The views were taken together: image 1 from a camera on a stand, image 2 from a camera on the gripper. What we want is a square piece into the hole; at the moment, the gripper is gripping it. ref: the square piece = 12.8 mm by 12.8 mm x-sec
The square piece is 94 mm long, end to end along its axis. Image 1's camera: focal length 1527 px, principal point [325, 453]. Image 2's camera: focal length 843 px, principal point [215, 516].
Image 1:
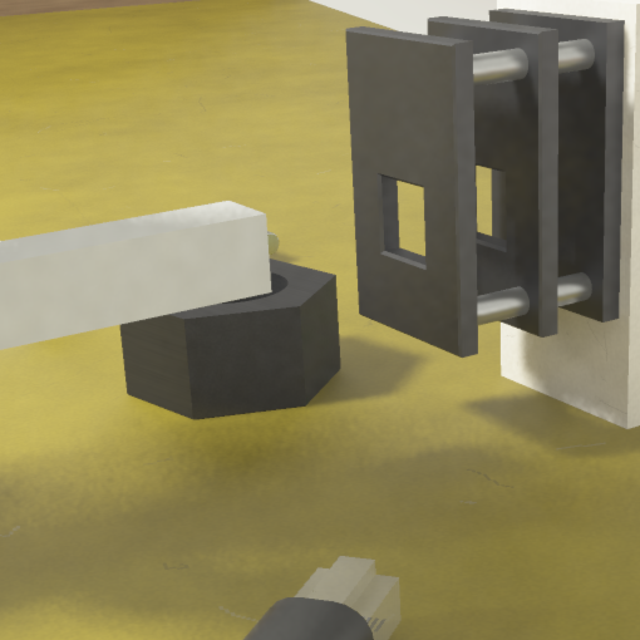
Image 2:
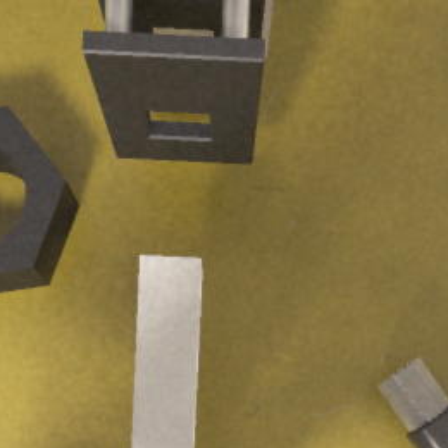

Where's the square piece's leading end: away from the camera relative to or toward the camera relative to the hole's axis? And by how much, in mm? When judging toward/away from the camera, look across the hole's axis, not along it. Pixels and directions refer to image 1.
0 mm

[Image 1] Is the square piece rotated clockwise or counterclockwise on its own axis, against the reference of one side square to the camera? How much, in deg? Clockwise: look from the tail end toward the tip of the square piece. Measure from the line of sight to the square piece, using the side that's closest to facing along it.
Clockwise, 16 degrees

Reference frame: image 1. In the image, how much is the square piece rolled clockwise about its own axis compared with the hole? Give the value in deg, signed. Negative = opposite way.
0
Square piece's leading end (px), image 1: [249, 245]
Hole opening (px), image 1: [401, 220]
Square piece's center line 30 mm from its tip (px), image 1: [78, 279]
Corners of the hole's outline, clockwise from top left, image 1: [378, 176], [421, 188], [424, 266], [381, 251]
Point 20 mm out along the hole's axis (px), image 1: [300, 240]
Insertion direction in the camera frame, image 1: [0.86, -0.23, 0.45]
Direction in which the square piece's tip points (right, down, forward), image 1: [0.86, -0.23, 0.45]
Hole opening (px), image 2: [178, 126]
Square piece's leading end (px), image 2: [172, 264]
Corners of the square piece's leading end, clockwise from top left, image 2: [139, 255], [201, 258], [202, 272], [145, 269]
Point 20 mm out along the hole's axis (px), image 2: [174, 221]
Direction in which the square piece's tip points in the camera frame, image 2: [0.05, -1.00, -0.05]
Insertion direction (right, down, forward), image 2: [0.05, -1.00, -0.05]
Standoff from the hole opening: 29 mm
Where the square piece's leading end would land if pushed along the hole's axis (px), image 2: [178, 125]
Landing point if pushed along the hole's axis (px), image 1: [400, 216]
